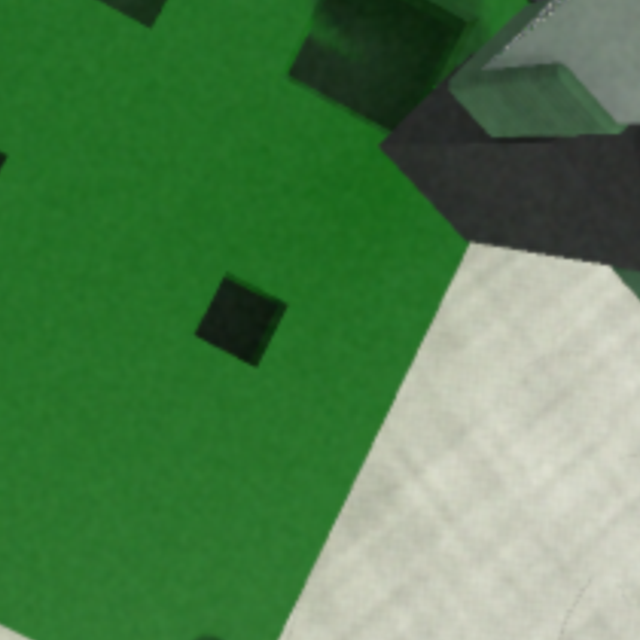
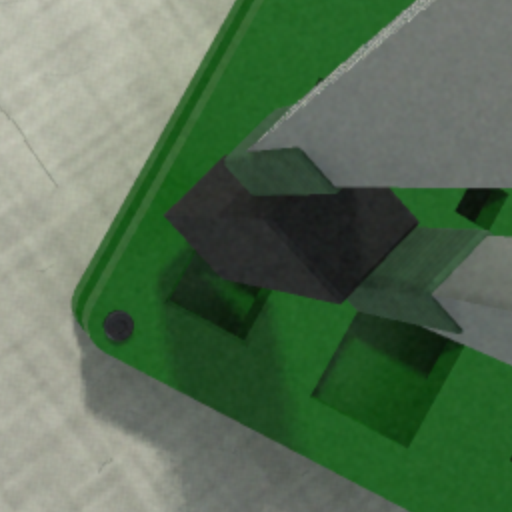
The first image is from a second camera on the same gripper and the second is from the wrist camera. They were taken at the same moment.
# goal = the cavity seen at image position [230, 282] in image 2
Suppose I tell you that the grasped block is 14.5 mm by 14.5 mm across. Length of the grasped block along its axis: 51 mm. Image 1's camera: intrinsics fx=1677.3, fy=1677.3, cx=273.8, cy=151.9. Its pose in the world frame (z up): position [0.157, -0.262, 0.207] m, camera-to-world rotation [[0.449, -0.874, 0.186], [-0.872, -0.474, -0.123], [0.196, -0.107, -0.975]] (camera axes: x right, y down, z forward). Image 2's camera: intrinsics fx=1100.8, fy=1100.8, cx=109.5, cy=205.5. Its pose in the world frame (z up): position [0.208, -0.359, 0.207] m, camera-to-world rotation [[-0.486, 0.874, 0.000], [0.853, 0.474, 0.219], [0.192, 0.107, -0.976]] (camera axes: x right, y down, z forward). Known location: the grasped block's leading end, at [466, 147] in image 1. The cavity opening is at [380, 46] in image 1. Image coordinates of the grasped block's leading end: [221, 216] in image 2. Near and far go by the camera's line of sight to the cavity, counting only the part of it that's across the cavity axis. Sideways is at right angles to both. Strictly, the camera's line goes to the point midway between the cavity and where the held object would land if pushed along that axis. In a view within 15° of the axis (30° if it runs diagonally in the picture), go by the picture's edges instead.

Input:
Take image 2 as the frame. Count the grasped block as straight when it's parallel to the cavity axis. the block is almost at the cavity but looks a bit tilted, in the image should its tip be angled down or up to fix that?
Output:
its tip should be angled up.
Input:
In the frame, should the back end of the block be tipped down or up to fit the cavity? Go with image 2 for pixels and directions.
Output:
down
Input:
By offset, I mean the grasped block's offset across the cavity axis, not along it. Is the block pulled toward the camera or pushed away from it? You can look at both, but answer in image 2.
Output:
pulled
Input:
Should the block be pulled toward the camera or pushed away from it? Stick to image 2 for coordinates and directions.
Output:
pushed
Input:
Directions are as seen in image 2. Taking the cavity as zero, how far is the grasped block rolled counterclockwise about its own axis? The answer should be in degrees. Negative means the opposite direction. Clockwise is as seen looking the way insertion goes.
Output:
-18
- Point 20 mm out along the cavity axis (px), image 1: [429, 14]
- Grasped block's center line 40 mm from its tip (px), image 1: [609, 146]
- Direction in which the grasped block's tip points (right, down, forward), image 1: [-0.19, 0.00, 0.98]
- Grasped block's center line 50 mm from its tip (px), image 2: [343, 220]
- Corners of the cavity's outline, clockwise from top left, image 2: [214, 221], [289, 263], [245, 341], [170, 301]
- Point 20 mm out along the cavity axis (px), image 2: [267, 303]
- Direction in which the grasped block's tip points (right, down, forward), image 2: [-0.19, 0.00, 0.98]
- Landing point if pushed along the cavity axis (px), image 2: [200, 208]
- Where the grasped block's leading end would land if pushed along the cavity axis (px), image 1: [432, 159]
